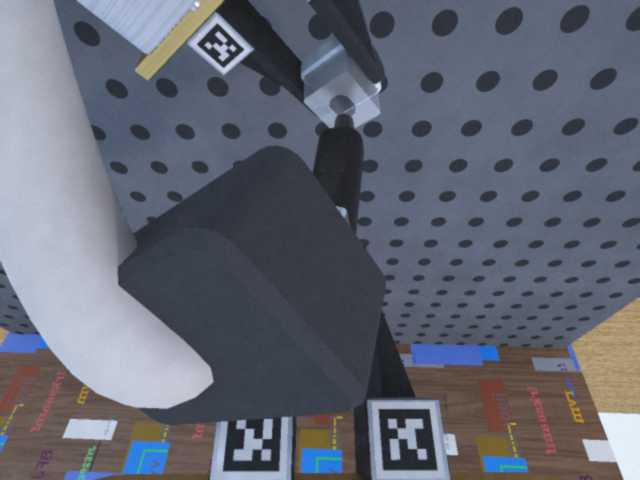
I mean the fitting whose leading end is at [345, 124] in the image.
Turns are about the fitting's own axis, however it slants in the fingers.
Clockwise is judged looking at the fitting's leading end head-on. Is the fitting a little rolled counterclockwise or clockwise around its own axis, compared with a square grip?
Clockwise

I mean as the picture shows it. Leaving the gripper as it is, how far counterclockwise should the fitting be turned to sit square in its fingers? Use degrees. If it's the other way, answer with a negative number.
-14
